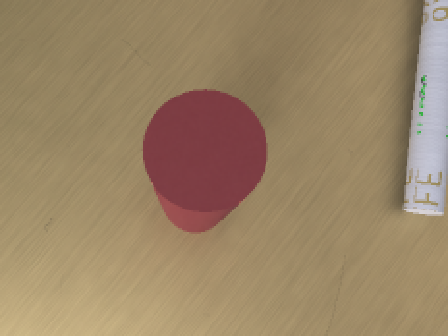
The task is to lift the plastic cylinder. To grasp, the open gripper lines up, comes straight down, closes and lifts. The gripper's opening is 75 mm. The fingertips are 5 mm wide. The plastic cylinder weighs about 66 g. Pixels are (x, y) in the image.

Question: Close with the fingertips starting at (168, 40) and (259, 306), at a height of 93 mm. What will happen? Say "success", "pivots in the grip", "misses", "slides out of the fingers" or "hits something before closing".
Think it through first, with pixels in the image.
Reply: Way in: clear.
The fingers overlap it by 20 mm from their tips.
Width at the pads: 28 mm
Once gripped, the pads press on it head-on.
Weight: about 66 g
Center of mass: (198, 181), 2 mm horizontally from the middle of where it's gripped
The pads can hold that.
Answer: success
